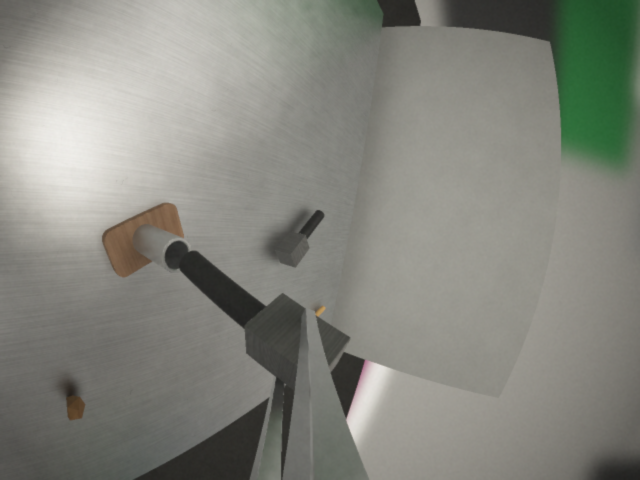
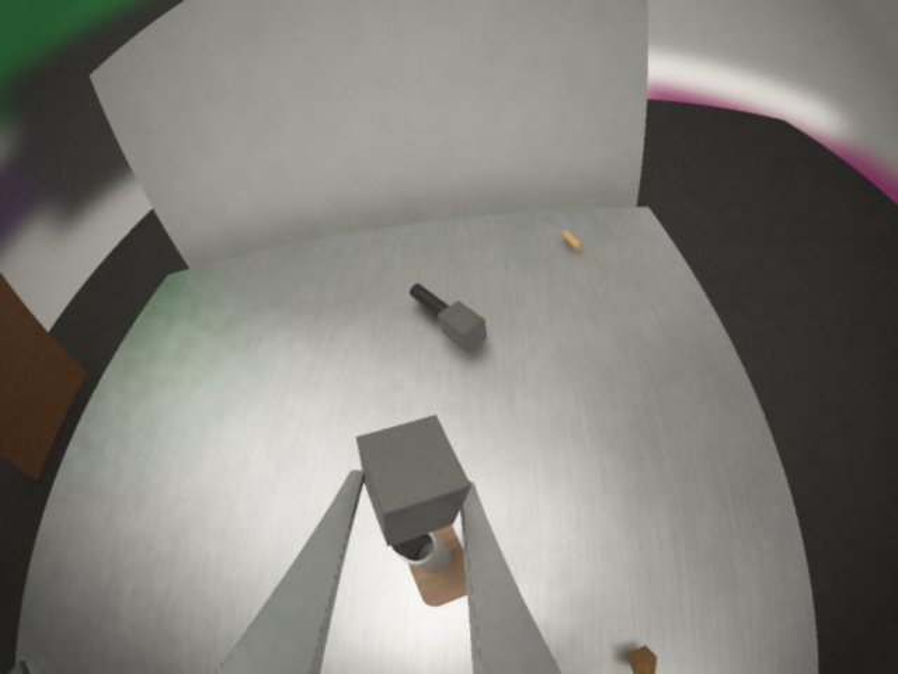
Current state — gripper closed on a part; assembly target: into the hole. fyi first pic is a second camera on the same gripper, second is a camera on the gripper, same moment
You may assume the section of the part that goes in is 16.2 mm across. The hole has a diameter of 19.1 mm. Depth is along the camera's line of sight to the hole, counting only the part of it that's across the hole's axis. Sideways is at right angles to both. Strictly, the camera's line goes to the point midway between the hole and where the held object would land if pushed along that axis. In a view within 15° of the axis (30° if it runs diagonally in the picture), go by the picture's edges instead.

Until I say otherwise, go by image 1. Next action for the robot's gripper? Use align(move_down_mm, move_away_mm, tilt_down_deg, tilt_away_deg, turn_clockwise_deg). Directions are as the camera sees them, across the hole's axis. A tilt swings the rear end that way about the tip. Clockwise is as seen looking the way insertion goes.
align(-0.3, 2.1, -12, -10, 0)
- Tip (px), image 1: [190, 262]
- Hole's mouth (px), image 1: [177, 255]
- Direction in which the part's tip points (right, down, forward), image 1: [-0.82, -0.46, 0.35]
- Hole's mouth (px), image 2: [415, 544]
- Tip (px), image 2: [405, 542]
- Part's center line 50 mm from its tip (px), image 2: [407, 513]
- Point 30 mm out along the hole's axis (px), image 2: [401, 533]
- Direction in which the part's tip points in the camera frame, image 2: [-0.12, 0.71, 0.70]
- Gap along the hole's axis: 18.3 mm
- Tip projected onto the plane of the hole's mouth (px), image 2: [414, 547]
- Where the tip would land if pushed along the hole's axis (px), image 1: [175, 254]
